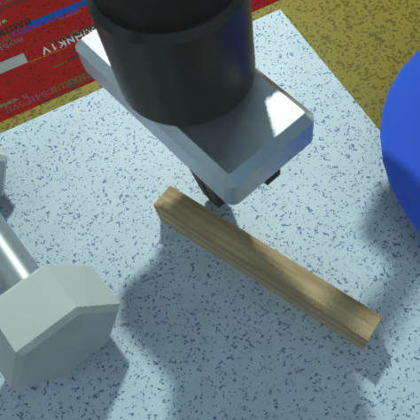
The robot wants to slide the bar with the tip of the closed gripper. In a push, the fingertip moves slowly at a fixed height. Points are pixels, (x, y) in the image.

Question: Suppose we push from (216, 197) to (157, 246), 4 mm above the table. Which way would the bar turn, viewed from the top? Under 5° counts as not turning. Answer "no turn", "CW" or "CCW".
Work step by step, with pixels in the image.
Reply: In the image, it goes mostly left.
The center of mass is at (262, 264). Projected to the push's height, it's at (263, 268).
The push's line passes above the center of mass.
Pushing left, above the center of mass, turns it counterclockwise.
Answer: CCW
